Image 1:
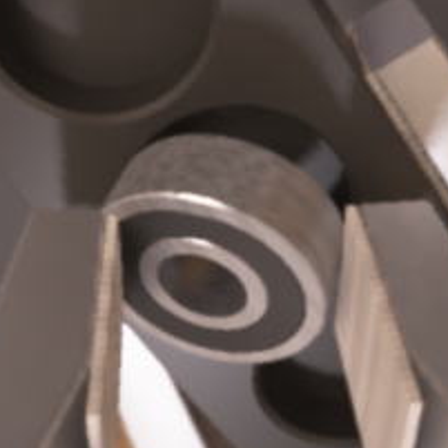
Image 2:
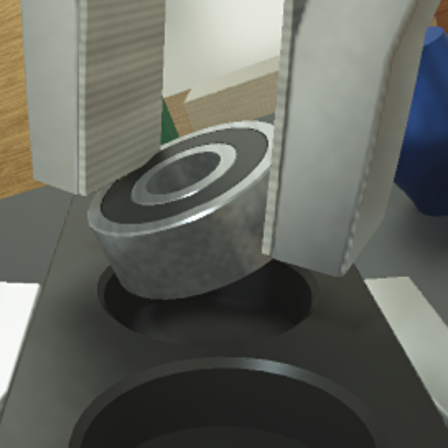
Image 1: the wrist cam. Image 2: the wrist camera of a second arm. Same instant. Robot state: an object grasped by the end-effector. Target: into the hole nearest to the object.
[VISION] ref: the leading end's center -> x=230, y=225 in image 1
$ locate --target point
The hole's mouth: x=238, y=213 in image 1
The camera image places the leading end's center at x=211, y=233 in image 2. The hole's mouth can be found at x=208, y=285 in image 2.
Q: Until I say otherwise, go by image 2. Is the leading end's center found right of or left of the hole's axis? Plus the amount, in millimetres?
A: right, 0.2 mm

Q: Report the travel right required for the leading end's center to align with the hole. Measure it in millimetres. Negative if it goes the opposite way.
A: -0.2

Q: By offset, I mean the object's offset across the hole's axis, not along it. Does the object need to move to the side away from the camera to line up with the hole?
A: No

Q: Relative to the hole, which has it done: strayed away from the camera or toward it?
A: away

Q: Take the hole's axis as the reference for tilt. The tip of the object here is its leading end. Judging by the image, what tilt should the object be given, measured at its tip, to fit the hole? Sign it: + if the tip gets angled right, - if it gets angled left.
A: -23°

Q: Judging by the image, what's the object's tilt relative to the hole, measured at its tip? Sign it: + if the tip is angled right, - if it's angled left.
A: 23°

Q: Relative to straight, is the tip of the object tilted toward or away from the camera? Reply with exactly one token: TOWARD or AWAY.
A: AWAY
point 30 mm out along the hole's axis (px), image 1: x=238, y=358
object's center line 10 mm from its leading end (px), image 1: x=202, y=284
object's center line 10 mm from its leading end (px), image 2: x=184, y=174
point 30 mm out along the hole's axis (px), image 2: x=213, y=79
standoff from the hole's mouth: 7.1 mm
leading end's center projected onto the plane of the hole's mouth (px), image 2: x=209, y=276
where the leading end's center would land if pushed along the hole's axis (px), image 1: x=230, y=198

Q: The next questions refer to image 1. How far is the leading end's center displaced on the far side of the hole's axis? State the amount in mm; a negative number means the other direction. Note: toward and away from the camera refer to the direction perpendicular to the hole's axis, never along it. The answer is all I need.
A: -2.4

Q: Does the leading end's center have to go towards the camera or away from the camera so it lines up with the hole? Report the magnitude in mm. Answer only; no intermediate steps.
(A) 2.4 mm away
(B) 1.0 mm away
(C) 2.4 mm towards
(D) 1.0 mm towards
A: A
